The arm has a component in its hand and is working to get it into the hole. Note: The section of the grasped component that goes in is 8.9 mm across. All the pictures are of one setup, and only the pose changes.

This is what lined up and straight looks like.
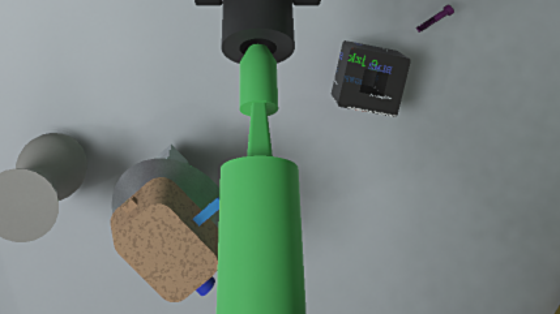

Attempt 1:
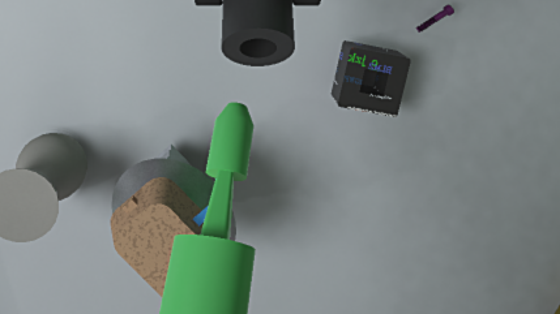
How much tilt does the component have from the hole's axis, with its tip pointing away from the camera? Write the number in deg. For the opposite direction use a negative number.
-3

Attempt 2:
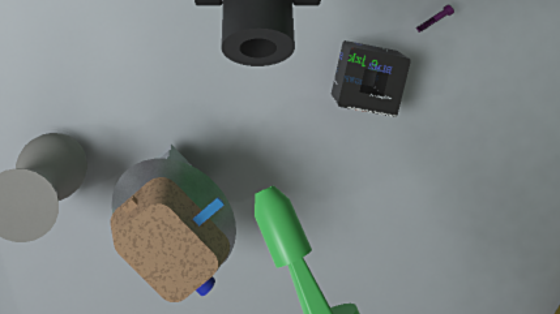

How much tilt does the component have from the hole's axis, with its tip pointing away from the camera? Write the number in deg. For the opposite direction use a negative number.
-18
